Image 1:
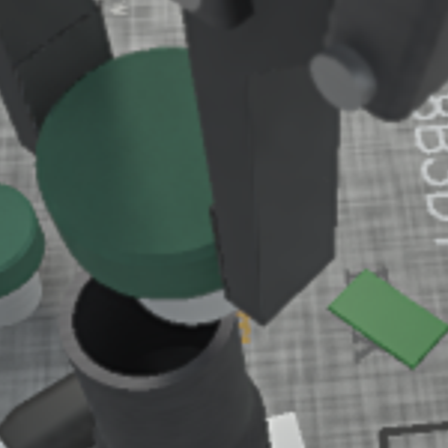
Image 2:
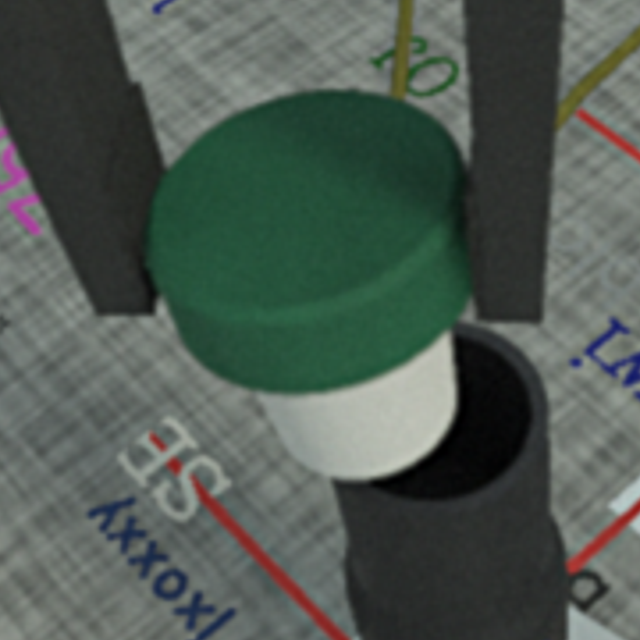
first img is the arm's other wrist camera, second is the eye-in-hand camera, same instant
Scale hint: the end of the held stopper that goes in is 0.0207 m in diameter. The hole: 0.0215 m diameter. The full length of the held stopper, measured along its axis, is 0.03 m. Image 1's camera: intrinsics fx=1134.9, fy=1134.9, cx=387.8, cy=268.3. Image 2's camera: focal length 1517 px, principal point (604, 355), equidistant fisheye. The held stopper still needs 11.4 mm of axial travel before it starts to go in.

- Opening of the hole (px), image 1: (147, 311)
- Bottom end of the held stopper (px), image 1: (195, 261)
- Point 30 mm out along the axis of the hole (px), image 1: (110, 182)
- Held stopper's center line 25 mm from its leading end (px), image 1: (169, 168)
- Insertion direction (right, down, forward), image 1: [-0.02, 0.55, 0.83]
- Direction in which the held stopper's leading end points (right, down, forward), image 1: [-0.03, 0.43, 0.90]
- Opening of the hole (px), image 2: (433, 414)
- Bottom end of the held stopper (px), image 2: (365, 404)
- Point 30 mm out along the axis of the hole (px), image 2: (411, 244)
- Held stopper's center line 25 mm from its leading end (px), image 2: (311, 229)
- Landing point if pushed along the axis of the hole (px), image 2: (377, 461)
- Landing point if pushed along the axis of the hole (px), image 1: (205, 306)
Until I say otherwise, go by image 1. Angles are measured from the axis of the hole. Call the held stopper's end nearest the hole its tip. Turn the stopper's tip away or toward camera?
toward
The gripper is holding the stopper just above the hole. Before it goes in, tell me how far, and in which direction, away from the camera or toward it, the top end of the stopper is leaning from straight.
8 degrees, toward the camera
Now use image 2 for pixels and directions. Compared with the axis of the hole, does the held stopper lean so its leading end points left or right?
Right
